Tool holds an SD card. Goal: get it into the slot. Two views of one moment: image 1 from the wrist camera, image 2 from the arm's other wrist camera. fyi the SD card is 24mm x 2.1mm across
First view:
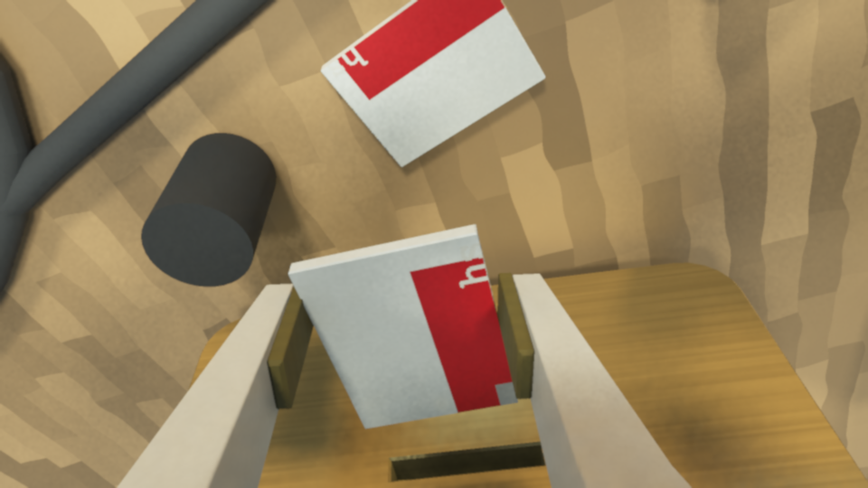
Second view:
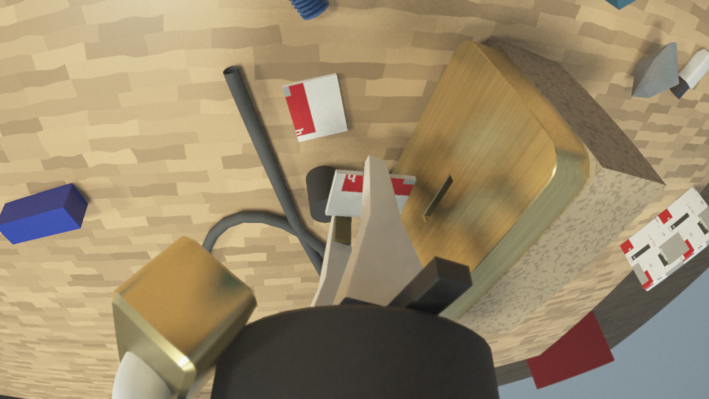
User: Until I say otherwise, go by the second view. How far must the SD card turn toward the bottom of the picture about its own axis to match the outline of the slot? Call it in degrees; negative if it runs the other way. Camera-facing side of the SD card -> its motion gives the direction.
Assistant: -1

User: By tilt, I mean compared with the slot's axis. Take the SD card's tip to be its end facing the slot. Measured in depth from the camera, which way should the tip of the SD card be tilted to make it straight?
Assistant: Away from the camera

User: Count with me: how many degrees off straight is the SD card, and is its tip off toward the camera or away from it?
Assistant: 7 degrees, toward the camera.

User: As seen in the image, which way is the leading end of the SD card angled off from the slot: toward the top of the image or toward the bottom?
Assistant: top

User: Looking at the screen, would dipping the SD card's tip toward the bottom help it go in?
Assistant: Yes

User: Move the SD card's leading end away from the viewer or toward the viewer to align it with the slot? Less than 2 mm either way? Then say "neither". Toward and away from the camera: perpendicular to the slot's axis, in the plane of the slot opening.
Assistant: Toward

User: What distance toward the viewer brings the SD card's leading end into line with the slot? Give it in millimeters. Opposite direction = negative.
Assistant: +2.7

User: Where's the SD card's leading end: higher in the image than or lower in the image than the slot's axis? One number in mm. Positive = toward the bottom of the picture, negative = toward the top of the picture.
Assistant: +1.0

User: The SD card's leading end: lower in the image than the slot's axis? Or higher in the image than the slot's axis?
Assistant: Lower
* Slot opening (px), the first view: (466, 461)
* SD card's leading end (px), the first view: (440, 411)
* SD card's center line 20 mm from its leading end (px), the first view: (406, 318)
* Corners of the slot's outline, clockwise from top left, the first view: (390, 459), (541, 443), (545, 463), (390, 479)
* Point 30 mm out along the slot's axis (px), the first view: (444, 342)
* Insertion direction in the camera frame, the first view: [0.14, 0.77, 0.63]
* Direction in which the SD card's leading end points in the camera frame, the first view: [0.24, 0.79, 0.57]
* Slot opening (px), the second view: (437, 199)
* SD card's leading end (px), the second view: (406, 198)
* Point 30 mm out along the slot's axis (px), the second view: (372, 192)
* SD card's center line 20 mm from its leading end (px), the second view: (360, 195)
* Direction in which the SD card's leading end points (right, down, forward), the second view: [0.97, 0.06, 0.23]
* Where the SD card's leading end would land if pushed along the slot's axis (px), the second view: (433, 201)
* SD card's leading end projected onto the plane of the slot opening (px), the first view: (450, 456)
